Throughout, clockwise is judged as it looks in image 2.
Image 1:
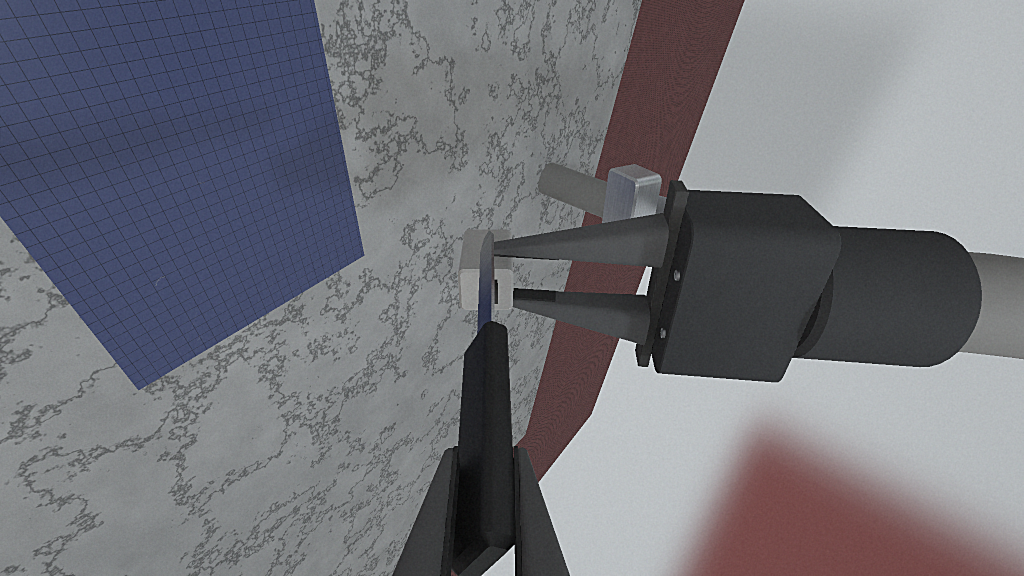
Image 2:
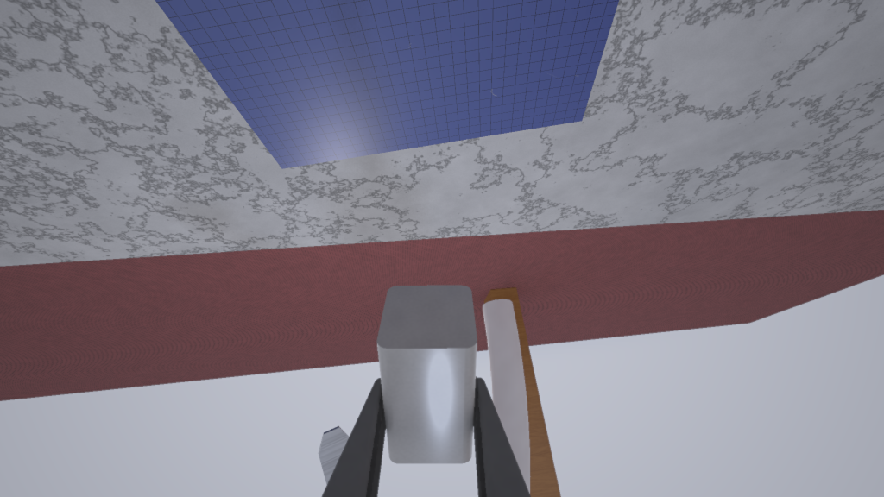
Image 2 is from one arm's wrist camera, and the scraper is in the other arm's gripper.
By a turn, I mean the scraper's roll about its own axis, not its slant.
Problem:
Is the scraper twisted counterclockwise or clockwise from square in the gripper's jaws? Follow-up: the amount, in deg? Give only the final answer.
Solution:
29° counterclockwise

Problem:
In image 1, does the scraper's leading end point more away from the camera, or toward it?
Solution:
Away

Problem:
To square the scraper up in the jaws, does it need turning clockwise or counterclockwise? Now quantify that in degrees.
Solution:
29° clockwise
